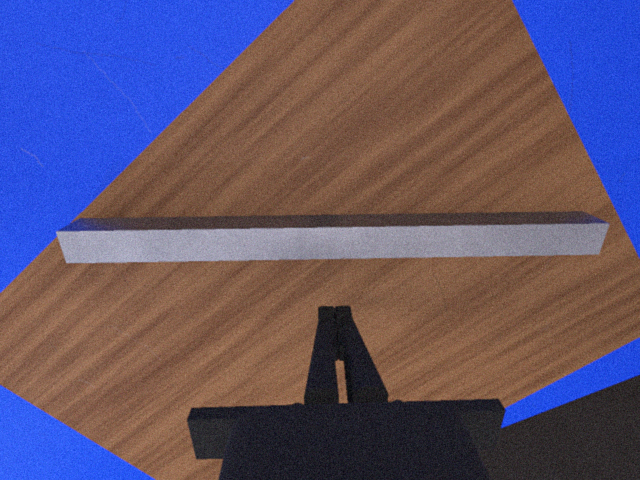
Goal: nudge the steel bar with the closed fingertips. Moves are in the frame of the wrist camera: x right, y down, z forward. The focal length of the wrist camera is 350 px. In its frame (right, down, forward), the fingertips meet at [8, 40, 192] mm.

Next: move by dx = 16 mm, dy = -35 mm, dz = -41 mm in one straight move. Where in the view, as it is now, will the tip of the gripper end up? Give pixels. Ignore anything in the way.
[376, 250]

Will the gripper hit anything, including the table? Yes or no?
No

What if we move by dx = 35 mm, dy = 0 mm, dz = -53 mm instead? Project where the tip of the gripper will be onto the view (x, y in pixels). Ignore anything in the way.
[427, 339]

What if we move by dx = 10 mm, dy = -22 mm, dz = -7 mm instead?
[354, 273]

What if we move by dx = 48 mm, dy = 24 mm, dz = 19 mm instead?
[412, 345]
